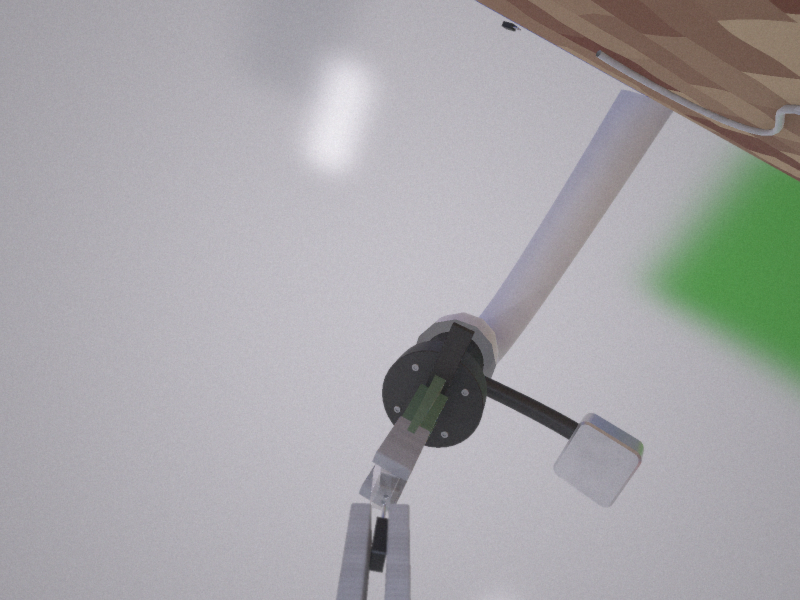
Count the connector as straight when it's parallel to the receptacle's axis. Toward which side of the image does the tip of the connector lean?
Right
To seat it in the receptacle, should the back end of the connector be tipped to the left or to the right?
right
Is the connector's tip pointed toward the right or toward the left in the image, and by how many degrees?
Toward the right, 3°
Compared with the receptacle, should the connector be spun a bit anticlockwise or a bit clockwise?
clockwise
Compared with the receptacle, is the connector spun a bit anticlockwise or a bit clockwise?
anticlockwise
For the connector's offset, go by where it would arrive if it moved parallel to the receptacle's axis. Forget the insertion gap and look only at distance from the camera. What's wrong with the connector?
Too close to the camera.
